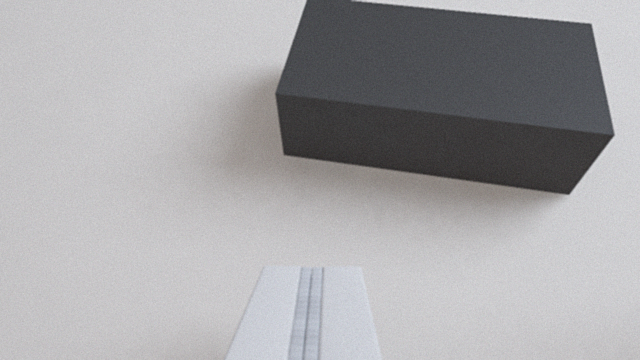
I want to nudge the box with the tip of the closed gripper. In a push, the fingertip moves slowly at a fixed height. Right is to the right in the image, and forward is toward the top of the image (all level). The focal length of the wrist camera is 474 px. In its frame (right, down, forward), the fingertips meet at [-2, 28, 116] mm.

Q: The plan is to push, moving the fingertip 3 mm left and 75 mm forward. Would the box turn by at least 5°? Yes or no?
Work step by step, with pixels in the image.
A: The push goes from [312, 291] to [304, 79].
In the image, it goes mostly up.
The center of mass is at [432, 91]. Projected to the push's height, it's at [437, 71].
The push's line passes left of the center of mass.
Pushing up, left of the center of mass, turns it clockwise.
Answer: Yes
